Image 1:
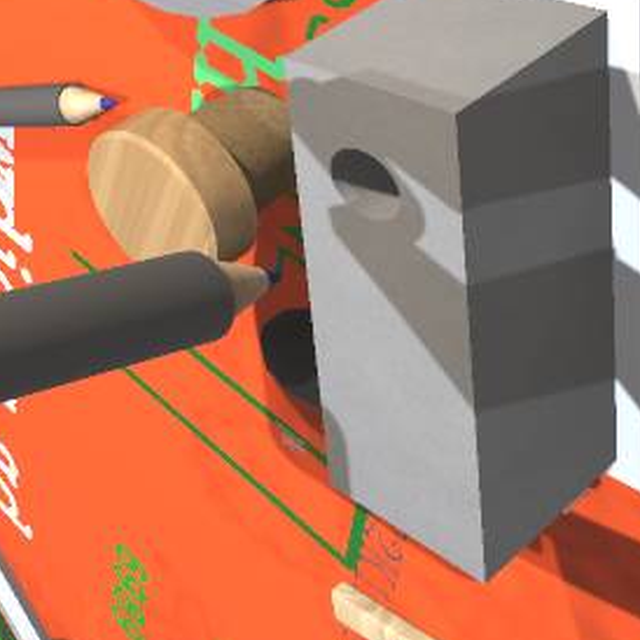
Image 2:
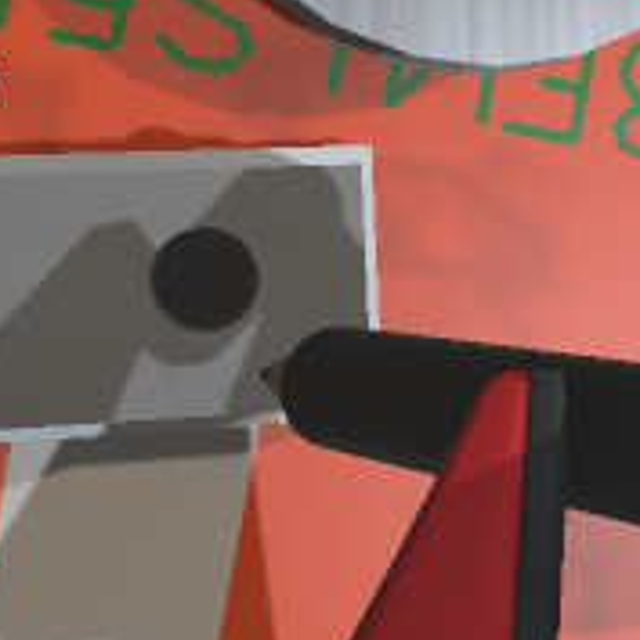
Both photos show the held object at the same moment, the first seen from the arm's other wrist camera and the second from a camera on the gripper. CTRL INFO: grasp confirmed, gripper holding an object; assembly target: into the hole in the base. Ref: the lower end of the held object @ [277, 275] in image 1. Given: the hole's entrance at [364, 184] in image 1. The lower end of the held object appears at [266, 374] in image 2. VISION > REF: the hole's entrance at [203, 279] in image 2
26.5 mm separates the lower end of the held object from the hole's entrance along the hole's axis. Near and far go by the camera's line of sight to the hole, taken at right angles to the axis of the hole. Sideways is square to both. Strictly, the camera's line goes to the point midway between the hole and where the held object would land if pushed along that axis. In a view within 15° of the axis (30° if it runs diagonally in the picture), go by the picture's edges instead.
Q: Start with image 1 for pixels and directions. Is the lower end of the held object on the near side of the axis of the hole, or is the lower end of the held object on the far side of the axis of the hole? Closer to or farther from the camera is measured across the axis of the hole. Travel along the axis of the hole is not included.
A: near side

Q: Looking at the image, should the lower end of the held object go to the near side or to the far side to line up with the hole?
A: far side

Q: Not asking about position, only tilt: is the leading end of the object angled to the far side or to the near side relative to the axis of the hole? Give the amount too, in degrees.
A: 18 deg to the far side
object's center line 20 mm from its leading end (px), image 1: [161, 305]
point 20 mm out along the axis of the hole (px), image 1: [261, 254]
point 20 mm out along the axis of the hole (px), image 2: [203, 280]
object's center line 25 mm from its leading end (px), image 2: [401, 399]
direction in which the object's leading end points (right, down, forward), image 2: [-0.61, -0.01, 0.79]
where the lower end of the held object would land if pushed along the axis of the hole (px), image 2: [257, 359]
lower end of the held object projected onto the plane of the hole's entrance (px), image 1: [419, 175]
